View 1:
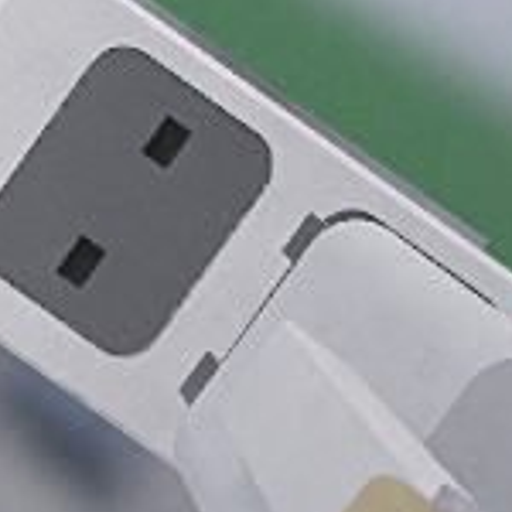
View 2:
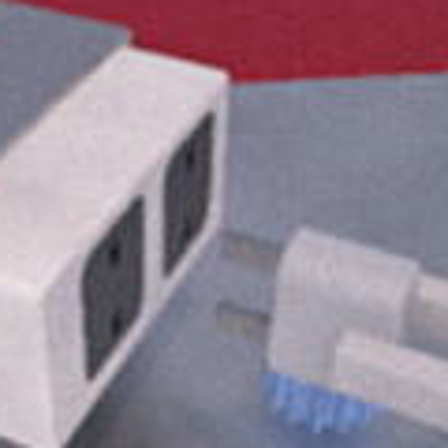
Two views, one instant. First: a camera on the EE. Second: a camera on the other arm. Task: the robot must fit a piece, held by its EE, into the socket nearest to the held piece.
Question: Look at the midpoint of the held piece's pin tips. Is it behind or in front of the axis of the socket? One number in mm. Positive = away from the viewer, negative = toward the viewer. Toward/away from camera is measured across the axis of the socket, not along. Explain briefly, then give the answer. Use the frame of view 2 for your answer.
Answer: View 2: tip at (221, 279), socket at (115, 289)
View 1: tip at (255, 308), socket at (124, 202)
Let g be the gap along the axis, d the offset away from view 2's camera, and s the offset downward in view 2
s ≈ -10.0 mm
In view 2 it looks 23.1 mm out along the axis: 0.94 g + 0.35 d + 0.01 s = 23.1
In view 1 it looks 19.1 mm out along the axis: 0.4 g + 0.83 d - 0.39 s = 19.1
Solving: g = 21.8 mm, d = 7.8 mm
Answer: 7.8

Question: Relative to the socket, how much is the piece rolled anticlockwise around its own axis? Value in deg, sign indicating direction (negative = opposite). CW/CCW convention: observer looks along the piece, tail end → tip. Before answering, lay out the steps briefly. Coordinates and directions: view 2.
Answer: Across its tip, its midline runs from (218, 323) to (224, 232)
Matched to the socket, that would run from (218, 322) to (224, 232)
So it's rolled about 1° clockwise
Answer: -1
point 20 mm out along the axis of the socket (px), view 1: (163, 256)
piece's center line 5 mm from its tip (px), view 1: (271, 326)
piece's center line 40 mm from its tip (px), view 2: (381, 330)
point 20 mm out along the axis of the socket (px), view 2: (192, 315)
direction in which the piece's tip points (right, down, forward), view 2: [-0.91, -0.29, 0.29]
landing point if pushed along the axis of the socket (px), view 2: (139, 253)
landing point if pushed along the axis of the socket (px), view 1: (199, 241)
